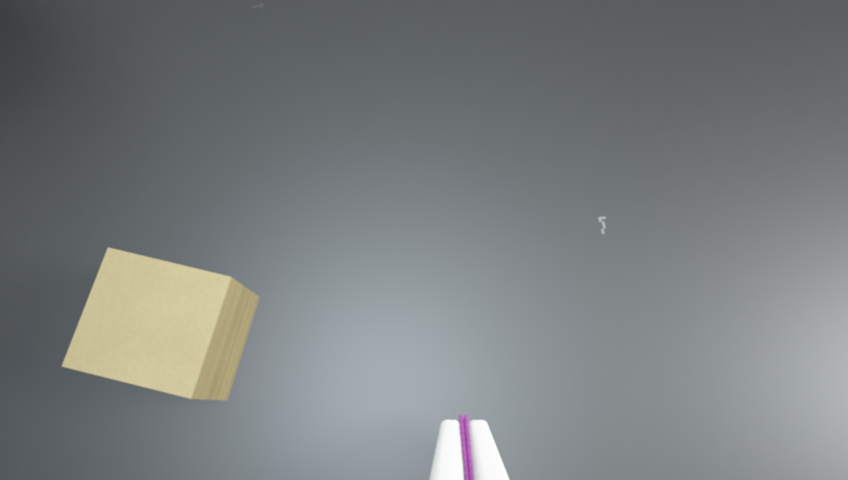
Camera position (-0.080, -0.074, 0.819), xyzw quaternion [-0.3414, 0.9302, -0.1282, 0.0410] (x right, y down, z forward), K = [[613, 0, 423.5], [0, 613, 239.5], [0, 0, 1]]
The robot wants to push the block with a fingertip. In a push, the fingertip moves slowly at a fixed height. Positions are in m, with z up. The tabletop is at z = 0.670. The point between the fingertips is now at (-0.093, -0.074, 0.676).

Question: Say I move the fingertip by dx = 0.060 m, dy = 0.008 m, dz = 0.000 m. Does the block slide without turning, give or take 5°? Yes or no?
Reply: No

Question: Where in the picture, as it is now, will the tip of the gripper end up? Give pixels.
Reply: (239, 298)

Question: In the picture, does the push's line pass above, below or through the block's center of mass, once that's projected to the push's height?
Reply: Above it
